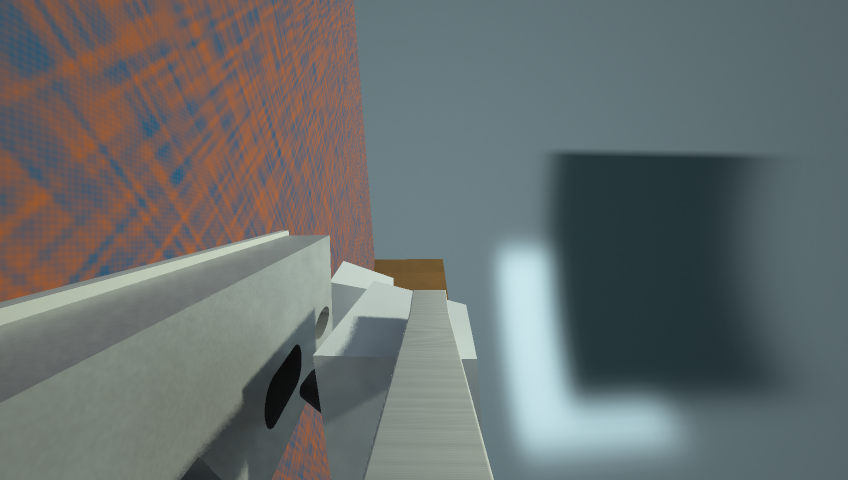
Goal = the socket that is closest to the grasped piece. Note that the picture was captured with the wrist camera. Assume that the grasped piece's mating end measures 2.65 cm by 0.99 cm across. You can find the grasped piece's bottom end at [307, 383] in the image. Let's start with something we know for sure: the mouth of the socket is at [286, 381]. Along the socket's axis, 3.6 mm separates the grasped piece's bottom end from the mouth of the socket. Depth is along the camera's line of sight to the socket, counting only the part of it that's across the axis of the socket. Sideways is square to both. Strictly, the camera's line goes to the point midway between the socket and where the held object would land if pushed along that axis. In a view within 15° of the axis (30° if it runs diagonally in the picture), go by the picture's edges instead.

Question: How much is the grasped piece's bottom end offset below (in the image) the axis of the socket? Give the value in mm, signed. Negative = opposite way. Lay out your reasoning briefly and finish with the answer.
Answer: Tip at [307, 383], socket at [286, 381]
Gap along the axis ≈ 3.6 mm
Pushed straight in, it lands at [295, 383]
Its miss has a component of 2.6 px down in the image
Scale that way ≈ 3.72 px/mm
Offset = 2.6 / 3.72 = 0.7 mm
=> 0.7
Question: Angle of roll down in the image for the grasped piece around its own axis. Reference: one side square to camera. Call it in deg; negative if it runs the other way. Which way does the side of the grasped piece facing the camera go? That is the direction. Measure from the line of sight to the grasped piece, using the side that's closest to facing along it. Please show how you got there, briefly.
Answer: Across its tip, its midline runs from [306, 377] to [308, 389]
Square to the camera, that would run from [308, 376] to [306, 390]
So it's rolled about 31° down in the image
=> 31
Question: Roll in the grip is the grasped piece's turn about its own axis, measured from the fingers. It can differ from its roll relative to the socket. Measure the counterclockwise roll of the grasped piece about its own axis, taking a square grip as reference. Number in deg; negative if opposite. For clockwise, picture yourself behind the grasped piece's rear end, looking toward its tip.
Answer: -10
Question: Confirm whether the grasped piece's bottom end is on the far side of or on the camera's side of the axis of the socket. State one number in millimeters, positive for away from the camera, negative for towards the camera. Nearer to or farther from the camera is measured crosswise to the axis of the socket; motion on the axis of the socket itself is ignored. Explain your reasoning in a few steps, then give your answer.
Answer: Tip at [307, 383], socket at [286, 381]
Gap along the axis ≈ 3.6 mm
Pushed straight in, it lands at [295, 383]
Its miss has a component of 9.7 px away from the camera
Scale that way ≈ 1.03 px/mm
Offset = 9.7 / 1.03 = 9.4 mm
=> 9.4
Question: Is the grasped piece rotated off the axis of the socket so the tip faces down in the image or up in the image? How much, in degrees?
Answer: 0°
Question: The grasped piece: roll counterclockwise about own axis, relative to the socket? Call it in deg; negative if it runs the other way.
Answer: 1
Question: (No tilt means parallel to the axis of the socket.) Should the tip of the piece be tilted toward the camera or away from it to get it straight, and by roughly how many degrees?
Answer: Toward the camera, 10°
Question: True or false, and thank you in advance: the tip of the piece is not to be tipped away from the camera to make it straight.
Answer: True
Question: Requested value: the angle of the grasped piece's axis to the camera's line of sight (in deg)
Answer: 66°
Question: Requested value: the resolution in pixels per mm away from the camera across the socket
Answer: 1.1
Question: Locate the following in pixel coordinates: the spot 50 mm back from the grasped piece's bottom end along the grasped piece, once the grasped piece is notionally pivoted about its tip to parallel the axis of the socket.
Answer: [466, 376]
